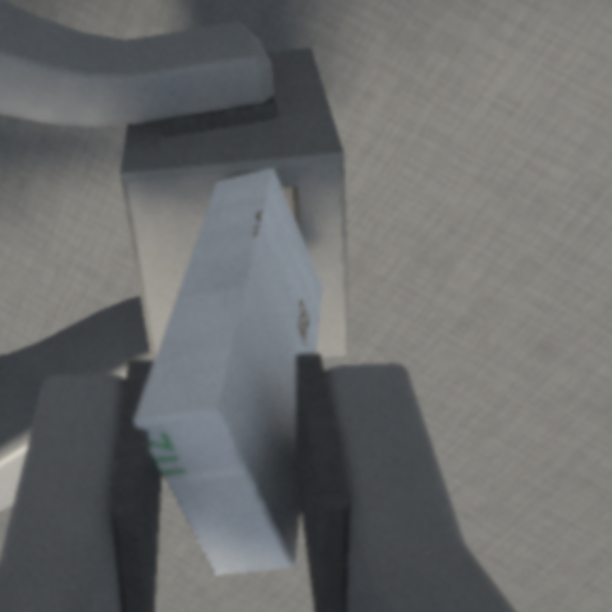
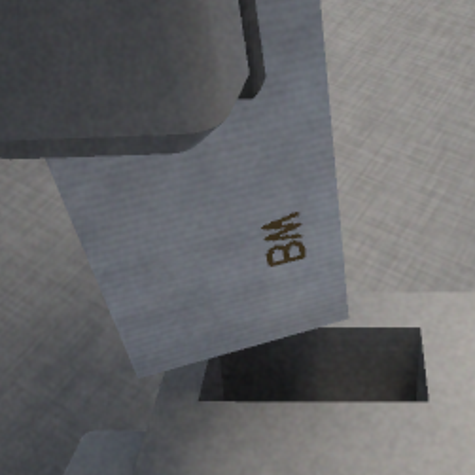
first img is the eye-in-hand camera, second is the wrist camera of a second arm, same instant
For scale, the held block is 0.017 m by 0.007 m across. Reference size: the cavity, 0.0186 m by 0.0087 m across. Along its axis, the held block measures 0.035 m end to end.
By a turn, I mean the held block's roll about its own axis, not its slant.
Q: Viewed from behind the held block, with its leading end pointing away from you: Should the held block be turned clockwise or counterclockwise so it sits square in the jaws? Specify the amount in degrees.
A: 20 degrees clockwise

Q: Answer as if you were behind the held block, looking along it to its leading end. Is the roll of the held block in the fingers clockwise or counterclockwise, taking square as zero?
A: Counterclockwise

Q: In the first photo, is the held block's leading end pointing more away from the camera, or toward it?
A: Away

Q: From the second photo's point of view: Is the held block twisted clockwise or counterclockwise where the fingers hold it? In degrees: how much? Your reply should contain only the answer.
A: 20 degrees counterclockwise

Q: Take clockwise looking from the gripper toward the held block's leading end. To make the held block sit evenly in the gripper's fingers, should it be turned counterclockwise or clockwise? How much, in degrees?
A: 20 degrees clockwise
